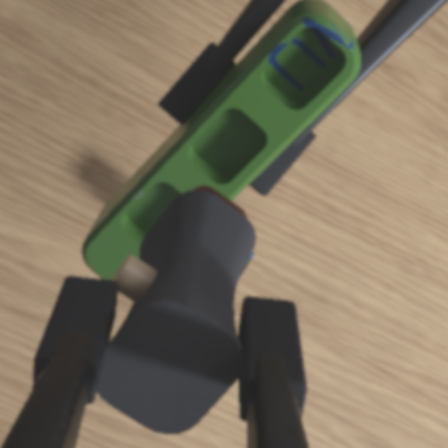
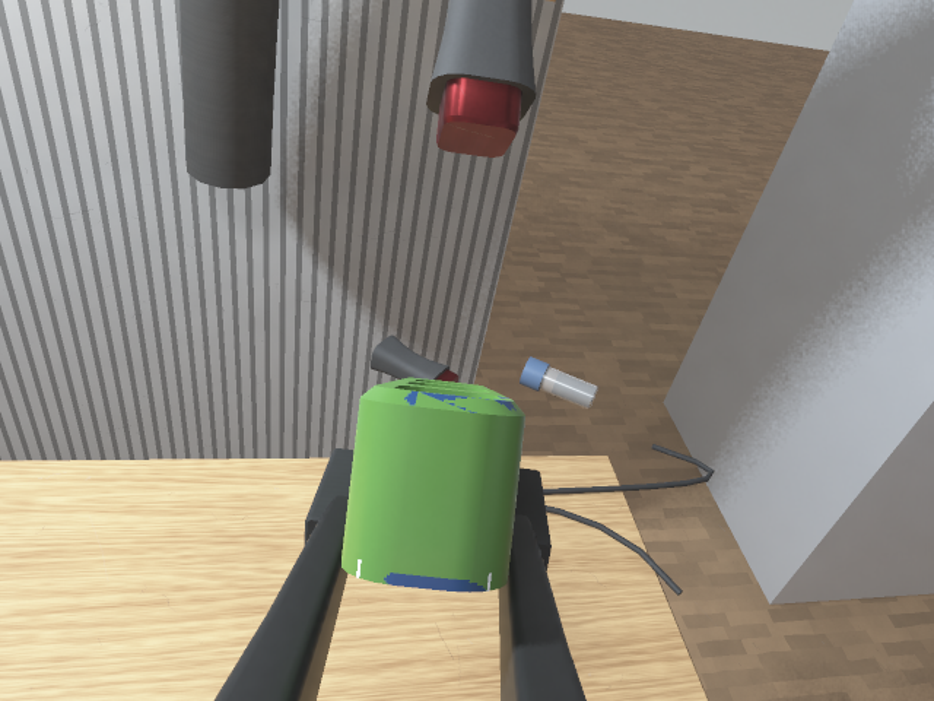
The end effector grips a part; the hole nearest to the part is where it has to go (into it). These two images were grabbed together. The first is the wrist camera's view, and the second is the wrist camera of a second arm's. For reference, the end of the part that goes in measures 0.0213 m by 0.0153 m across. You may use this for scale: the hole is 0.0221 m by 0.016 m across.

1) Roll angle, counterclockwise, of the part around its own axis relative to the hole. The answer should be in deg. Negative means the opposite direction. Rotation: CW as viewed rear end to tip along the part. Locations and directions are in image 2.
6

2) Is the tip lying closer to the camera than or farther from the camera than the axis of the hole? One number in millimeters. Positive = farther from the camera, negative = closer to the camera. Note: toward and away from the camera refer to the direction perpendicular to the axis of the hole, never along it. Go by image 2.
2.3

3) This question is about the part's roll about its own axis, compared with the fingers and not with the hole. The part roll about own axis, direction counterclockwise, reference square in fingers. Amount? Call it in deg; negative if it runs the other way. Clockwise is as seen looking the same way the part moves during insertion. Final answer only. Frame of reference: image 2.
-29
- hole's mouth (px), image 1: [227, 147]
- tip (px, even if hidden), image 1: [201, 229]
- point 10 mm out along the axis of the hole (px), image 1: [224, 159]
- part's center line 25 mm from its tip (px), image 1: [187, 283]
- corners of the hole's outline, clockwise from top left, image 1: [232, 102], [274, 139], [222, 190], [182, 154]
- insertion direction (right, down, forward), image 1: [0.10, -0.37, 0.92]
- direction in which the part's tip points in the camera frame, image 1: [0.09, -0.37, 0.92]
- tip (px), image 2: [475, 140]
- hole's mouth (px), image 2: [448, 386]
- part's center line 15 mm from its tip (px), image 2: [482, 68]
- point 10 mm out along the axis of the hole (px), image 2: [453, 337]
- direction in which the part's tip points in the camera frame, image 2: [-0.10, 0.99, -0.02]
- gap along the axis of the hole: 50.9 mm
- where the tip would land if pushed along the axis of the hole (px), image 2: [447, 386]
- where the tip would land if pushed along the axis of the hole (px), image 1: [222, 152]
